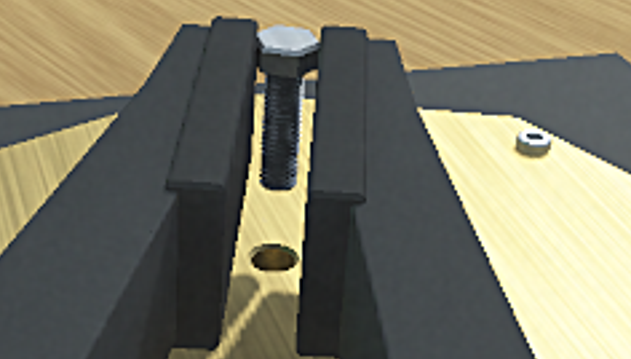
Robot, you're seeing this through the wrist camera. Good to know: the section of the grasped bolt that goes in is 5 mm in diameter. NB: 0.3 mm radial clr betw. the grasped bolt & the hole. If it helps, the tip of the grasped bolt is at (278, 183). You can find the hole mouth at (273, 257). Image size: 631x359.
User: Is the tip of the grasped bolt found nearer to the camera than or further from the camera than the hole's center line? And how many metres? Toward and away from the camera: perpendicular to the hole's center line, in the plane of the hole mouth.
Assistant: further, 0.0042 m
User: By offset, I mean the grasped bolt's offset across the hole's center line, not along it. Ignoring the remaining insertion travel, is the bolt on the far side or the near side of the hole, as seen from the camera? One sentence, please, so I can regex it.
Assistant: It is on the far side.
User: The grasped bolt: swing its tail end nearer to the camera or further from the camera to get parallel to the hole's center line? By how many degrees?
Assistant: 0.0°
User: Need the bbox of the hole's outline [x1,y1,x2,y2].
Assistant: [251, 245, 294, 270]
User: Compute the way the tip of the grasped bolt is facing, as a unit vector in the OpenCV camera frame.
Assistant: [-0.10, 0.89, 0.44]
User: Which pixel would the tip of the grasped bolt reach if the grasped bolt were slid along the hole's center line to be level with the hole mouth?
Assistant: (274, 240)
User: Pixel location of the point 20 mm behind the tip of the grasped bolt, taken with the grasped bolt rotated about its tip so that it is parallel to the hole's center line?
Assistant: (286, 41)
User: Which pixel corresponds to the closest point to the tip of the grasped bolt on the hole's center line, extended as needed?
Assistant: (276, 199)
